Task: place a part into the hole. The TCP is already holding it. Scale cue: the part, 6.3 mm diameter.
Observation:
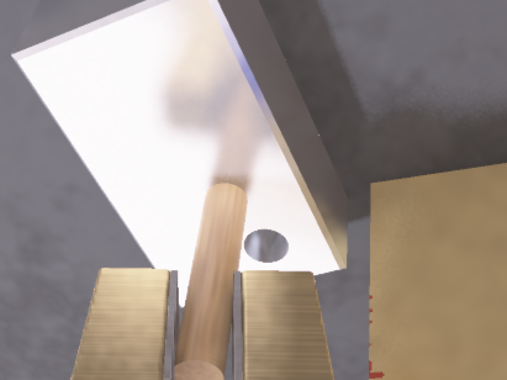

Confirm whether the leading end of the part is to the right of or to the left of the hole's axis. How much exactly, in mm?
7 mm left
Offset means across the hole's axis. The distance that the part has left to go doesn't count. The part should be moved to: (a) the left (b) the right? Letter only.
b
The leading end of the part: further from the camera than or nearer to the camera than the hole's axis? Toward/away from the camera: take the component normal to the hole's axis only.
Nearer
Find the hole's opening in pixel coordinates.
[266, 246]
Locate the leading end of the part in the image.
[226, 200]
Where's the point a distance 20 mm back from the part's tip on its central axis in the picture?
[210, 299]
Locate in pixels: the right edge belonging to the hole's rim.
[288, 249]
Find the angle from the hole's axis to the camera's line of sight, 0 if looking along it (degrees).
42
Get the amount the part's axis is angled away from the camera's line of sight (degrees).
40
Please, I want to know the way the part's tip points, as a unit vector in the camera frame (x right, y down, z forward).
[0.12, -0.72, 0.68]
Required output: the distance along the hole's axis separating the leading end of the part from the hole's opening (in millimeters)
0
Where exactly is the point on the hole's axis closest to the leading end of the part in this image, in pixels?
[266, 247]
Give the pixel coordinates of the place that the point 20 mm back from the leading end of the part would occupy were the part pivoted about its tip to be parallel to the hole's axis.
[208, 299]
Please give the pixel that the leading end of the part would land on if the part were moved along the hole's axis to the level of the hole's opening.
[226, 199]
